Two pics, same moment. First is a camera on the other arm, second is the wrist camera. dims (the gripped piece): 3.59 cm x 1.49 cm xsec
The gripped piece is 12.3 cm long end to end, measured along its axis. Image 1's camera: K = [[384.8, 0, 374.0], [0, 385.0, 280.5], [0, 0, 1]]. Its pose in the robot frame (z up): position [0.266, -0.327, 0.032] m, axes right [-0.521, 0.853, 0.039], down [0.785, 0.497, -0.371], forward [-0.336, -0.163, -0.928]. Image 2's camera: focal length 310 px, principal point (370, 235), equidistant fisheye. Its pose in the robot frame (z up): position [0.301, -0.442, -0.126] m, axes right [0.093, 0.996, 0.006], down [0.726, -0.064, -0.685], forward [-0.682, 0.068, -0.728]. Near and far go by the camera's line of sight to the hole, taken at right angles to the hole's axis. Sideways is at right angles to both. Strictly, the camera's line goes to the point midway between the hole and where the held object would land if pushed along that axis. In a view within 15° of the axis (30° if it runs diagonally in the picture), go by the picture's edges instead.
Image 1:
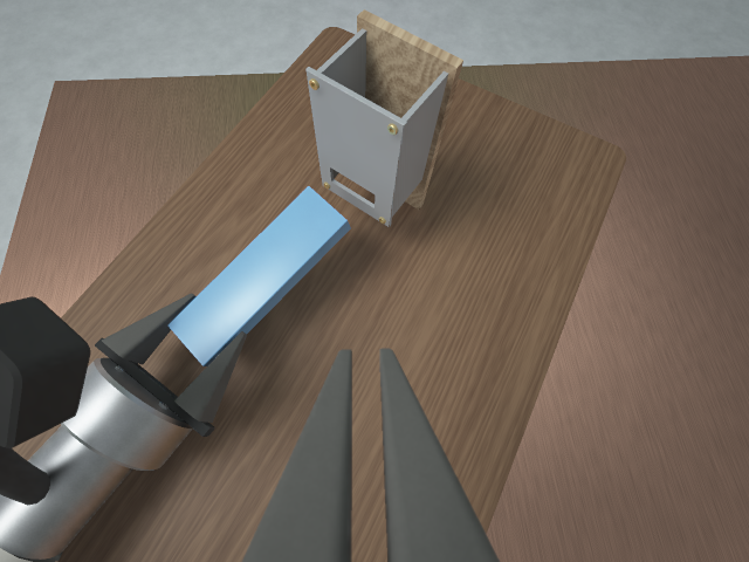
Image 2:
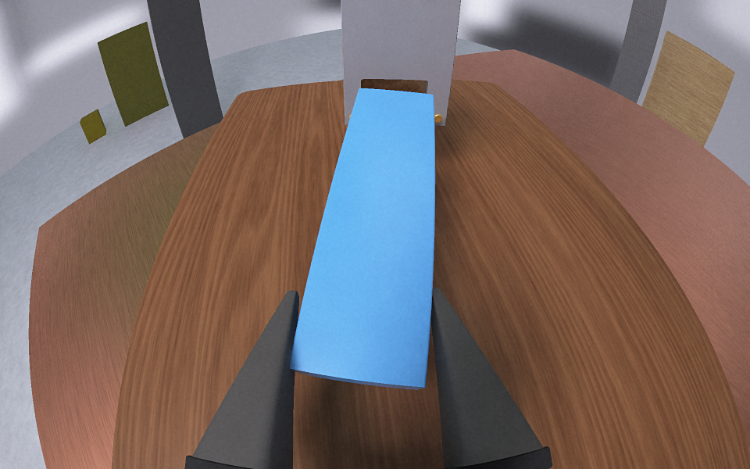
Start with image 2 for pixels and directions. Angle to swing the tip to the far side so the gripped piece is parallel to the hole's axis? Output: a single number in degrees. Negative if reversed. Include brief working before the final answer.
Tip at (395, 103)
50 mm back along its center line: (385, 177)
If it were straight, that would be at (409, 156)
The difference has a component of 17.7 px to the far side
At about 2.23 px/mm, that's 17.7 / 2.23 = 7.9 mm
Its tail end leans asin(7.9 / 50) = 9° that way, so its tip points to the near side
So: 9

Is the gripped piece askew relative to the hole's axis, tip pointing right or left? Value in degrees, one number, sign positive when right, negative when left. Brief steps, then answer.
Tip at (395, 103)
50 mm back along its center line: (385, 177)
If it were straight, that would be at (409, 156)
The difference has a component of 28.9 px left
At about 2.71 px/mm, that's 28.9 / 2.71 = 10.7 mm
Its tail end leans asin(10.7 / 50) = 12° that way, so its tip points right
So: 12

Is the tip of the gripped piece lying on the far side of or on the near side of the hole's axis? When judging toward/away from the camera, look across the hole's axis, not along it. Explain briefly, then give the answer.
Image 2: tip at (395, 103), hole at (394, 92)
Image 1: tip at (330, 207), hole at (352, 188)
Let g be the gap along the axis, d the offset away from image 2's camera, and s the offset to the right in image 2
s ≈ -0.9 mm
In image 2 it looks 5.3 mm out along the axis: 0.36 g + 0.93 d + 0.01 s = 5.3
In image 1 it looks 18.9 mm out along the axis: 0.89 g + 0.35 d - 0.3 s = 18.9
Solving: g = 22.0 mm, d = -2.8 mm
So: Near side

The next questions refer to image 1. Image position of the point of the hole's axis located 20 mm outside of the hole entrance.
(334, 208)

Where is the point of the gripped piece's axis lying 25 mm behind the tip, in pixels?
(303, 234)

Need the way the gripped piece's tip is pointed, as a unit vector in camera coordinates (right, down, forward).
[0.69, -0.72, 0.09]

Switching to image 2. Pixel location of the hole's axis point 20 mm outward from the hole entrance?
(398, 106)

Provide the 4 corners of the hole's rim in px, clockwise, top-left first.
(360, 79), (428, 80), (425, 106), (361, 105)

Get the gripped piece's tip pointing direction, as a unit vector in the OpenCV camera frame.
[0.13, -0.85, 0.51]

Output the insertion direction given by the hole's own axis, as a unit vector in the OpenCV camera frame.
[-0.03, -0.73, 0.68]

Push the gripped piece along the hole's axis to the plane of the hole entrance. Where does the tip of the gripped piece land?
(391, 88)

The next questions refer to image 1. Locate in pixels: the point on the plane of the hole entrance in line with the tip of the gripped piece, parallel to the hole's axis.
(350, 184)

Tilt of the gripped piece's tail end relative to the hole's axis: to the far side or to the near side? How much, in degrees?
15° to the far side

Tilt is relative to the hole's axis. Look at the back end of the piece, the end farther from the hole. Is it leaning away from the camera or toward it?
Away
